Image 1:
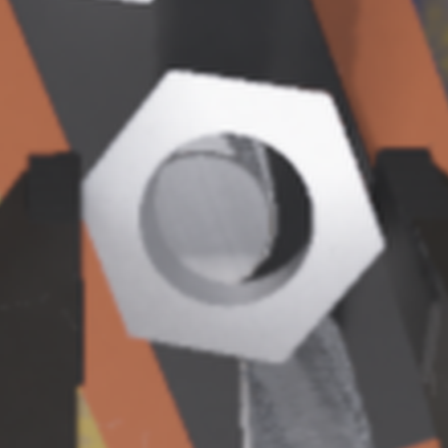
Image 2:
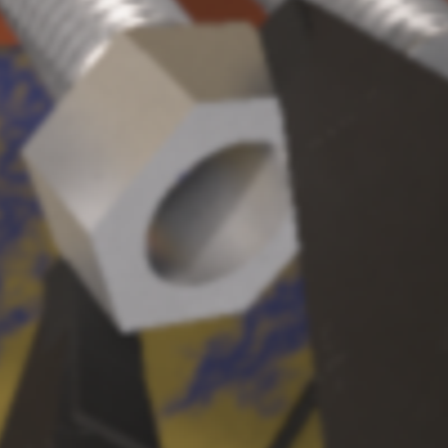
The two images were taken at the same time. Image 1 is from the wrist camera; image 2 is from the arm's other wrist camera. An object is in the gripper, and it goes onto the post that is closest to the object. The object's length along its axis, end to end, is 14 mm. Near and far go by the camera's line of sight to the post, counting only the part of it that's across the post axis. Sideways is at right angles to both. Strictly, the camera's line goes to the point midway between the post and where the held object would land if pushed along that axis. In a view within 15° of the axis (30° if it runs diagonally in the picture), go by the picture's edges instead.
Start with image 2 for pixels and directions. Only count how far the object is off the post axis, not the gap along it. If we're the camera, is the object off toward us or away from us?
away from us
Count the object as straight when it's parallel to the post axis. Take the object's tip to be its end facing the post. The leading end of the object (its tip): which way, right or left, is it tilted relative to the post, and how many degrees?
Left, 6°
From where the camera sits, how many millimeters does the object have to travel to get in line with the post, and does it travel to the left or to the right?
2.2 mm, to the right
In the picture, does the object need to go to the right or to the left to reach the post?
It needs to go to the right.
